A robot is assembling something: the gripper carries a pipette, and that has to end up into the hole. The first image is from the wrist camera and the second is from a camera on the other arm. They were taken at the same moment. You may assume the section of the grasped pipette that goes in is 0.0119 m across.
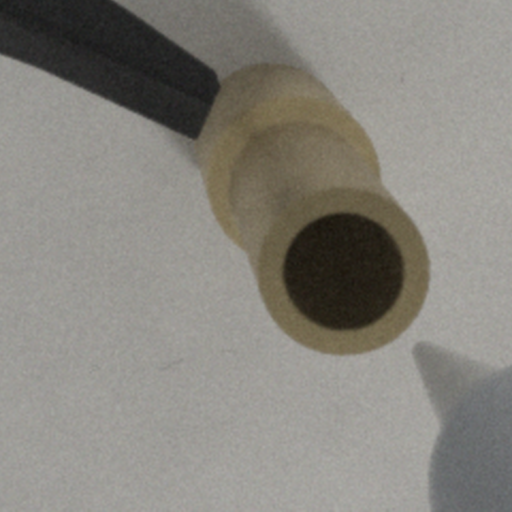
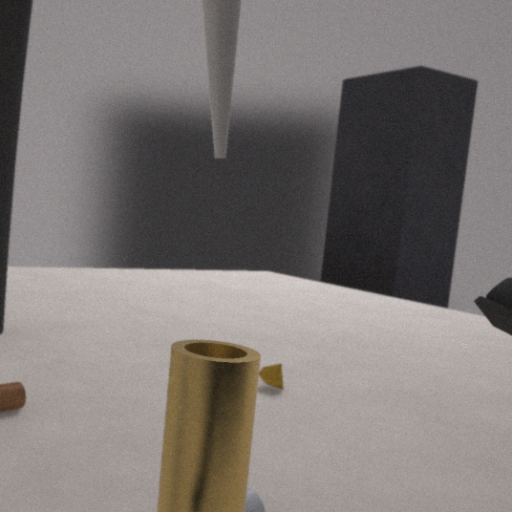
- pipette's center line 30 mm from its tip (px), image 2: [221, 18]
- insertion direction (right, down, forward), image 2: [-0.08, 0.99, 0.10]
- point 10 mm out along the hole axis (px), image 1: [354, 291]

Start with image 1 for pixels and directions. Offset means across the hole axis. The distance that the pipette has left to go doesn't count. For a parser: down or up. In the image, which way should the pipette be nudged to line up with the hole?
down

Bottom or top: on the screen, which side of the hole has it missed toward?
top
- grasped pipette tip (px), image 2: [220, 158]
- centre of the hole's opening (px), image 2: [215, 350]
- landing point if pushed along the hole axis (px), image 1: [364, 256]
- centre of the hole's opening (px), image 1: [343, 272]
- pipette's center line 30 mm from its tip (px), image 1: [488, 416]
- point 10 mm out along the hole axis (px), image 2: [219, 307]

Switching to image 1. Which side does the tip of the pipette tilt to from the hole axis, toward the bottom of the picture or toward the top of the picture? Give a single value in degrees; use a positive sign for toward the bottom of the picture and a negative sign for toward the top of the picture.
5

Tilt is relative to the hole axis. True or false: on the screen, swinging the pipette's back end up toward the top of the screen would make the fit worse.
True
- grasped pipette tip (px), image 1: [424, 353]
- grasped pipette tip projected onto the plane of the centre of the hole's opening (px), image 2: [202, 347]
